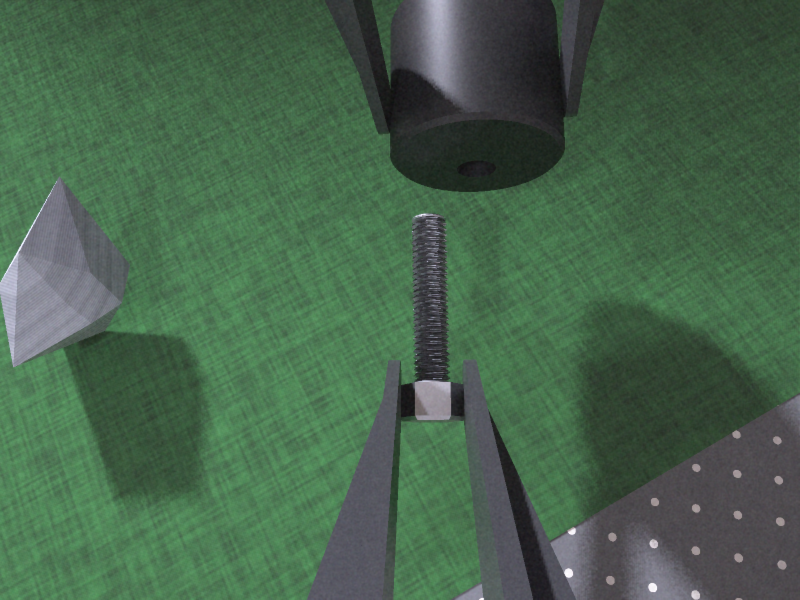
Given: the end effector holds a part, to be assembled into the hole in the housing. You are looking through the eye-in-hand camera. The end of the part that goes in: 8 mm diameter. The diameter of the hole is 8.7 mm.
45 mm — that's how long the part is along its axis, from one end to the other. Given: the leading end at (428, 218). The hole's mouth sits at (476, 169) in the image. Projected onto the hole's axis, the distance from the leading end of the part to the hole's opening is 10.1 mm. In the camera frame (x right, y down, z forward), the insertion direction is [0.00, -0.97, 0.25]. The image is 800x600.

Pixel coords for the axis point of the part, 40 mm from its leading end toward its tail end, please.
(432, 398)

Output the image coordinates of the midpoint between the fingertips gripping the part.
(431, 378)

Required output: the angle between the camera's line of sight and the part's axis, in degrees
70°

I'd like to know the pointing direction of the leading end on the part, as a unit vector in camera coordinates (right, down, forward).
[-0.01, -0.97, 0.24]

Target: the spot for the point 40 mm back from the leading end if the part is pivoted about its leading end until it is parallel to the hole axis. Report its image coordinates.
(430, 398)

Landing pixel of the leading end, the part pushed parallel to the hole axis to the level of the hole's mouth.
(428, 177)

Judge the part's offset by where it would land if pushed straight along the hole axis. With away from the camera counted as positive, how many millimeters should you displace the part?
-3.6 mm

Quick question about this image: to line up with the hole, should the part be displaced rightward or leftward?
It should be displaced rightward.

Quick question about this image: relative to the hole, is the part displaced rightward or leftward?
It's displaced leftward.
